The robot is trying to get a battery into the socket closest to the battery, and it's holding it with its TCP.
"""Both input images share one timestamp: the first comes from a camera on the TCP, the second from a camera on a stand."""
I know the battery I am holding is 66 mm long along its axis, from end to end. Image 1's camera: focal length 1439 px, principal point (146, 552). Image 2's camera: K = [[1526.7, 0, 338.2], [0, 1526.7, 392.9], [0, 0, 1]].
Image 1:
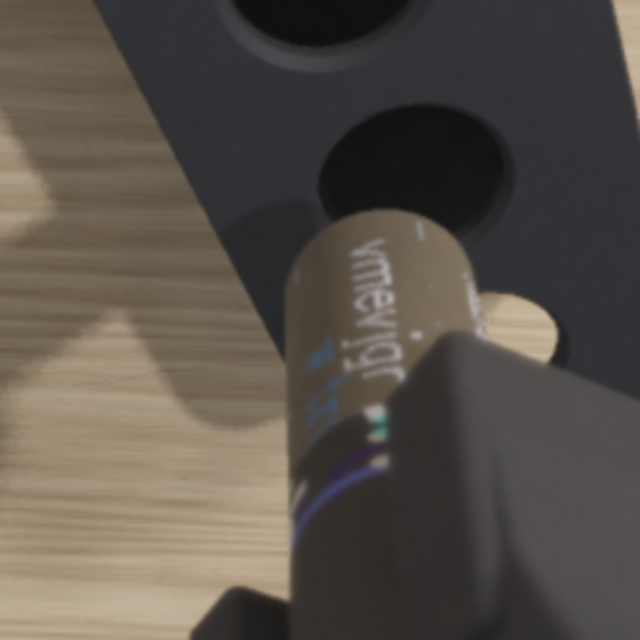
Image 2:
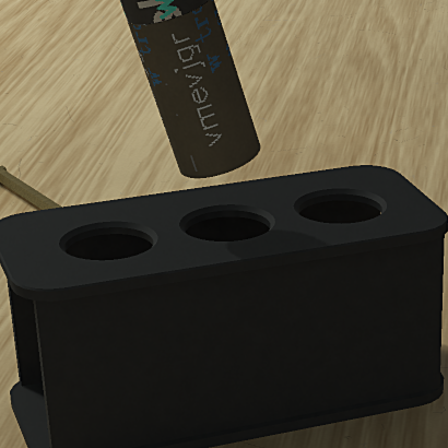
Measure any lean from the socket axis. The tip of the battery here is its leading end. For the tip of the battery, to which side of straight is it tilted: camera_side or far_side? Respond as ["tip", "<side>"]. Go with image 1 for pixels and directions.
["tip", "far_side"]

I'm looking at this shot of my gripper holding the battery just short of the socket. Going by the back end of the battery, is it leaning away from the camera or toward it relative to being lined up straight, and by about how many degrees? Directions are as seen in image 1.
Toward the camera, 15°

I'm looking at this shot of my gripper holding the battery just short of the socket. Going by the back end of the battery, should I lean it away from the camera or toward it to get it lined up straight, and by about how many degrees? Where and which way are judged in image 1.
Away from the camera, 15°

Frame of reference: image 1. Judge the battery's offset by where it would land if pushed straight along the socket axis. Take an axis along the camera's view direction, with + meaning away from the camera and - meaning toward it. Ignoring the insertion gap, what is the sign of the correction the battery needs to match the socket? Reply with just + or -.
+

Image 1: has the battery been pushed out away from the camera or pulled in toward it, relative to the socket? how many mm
pulled in toward the camera, 1 mm

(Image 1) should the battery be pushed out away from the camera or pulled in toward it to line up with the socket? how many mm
pushed out away from the camera, 1 mm

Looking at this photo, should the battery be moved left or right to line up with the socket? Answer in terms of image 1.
It should be moved right.

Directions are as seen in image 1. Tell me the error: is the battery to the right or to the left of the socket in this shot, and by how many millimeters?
To the left, 5 millimeters
